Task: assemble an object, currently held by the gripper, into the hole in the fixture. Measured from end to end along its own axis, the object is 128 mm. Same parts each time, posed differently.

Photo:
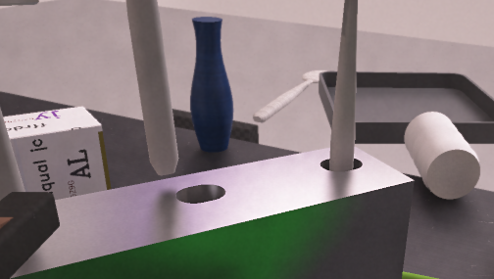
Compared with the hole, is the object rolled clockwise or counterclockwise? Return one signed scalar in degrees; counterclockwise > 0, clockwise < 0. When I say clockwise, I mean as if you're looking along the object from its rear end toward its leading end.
0
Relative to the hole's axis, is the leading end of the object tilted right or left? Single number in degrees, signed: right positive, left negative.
2
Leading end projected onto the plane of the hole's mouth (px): [167, 183]
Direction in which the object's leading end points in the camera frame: [0.03, 0.92, 0.40]
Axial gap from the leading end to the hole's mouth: 3.2 mm

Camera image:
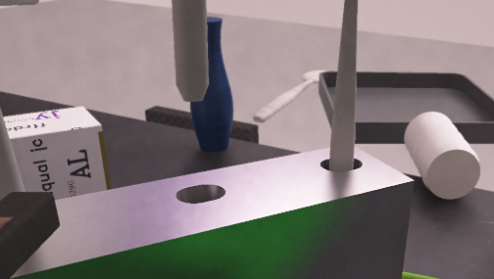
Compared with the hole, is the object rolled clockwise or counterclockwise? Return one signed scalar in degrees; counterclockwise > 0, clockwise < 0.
-1
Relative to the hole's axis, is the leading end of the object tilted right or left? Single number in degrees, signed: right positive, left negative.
-2
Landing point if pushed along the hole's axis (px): [200, 199]
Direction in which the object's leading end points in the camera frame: [-0.06, 0.89, 0.44]
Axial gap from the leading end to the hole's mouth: 28.6 mm

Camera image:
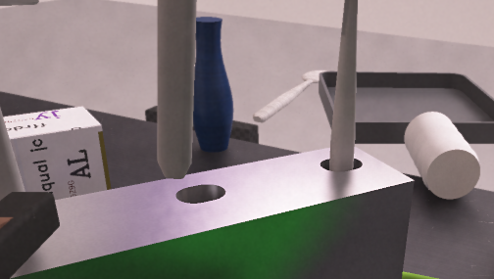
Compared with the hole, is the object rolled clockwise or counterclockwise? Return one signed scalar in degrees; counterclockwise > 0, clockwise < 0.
-24
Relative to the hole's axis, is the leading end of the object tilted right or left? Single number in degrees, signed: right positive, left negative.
-5
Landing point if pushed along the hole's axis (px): [178, 219]
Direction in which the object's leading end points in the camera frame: [-0.14, 0.85, 0.51]
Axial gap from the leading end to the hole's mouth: 12.5 mm

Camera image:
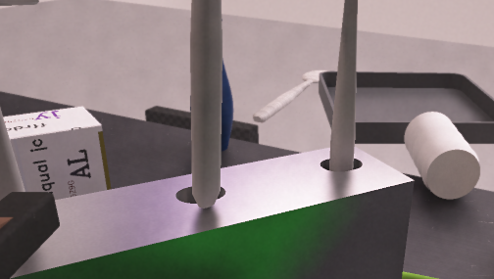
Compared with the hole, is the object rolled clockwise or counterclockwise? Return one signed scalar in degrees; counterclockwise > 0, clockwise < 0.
20
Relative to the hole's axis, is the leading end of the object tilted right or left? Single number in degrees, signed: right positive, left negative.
-3
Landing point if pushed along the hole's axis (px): [206, 206]
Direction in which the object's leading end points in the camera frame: [-0.11, 0.83, 0.55]
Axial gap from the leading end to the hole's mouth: 0.8 mm

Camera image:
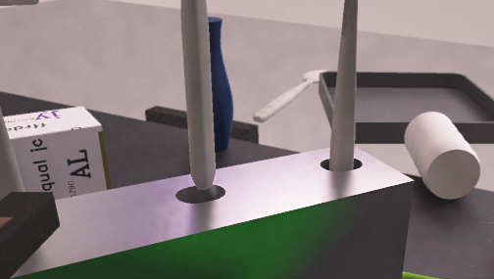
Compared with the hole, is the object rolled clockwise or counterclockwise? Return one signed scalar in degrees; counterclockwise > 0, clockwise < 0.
34
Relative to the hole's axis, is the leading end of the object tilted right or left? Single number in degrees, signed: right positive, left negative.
0
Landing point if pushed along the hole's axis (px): [204, 188]
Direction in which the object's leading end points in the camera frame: [-0.02, 0.92, 0.40]
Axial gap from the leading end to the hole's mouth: 0.4 mm

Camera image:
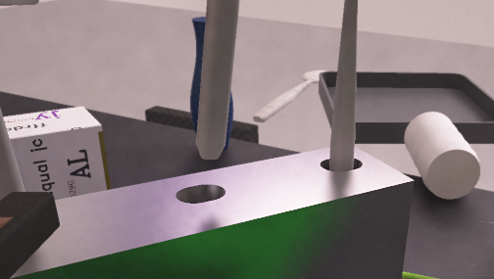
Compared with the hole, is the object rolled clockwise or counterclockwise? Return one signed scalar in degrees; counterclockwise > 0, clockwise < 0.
0
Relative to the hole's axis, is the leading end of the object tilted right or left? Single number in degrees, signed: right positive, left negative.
-8
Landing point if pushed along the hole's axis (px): [211, 191]
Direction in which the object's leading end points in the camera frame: [-0.16, 0.89, 0.42]
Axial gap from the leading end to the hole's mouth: 10.5 mm

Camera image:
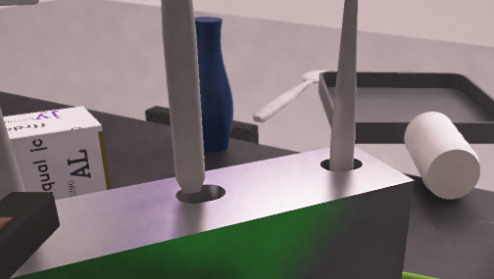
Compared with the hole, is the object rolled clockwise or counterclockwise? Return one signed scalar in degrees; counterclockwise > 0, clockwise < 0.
-15
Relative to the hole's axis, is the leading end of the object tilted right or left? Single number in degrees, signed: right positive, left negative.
0
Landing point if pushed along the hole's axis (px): [191, 192]
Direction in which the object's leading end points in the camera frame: [-0.04, 0.87, 0.49]
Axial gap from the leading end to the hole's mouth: 0.7 mm

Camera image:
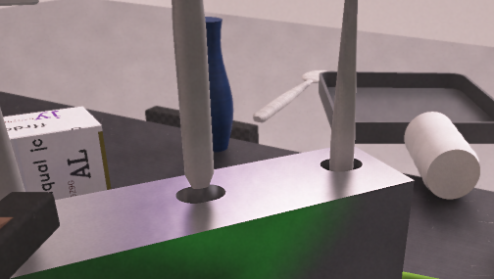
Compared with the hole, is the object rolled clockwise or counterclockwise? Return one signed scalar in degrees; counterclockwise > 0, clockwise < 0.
0
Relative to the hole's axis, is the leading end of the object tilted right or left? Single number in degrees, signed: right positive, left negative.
0
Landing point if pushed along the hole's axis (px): [200, 193]
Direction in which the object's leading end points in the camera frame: [-0.04, 0.87, 0.49]
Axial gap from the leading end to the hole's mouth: 2.4 mm
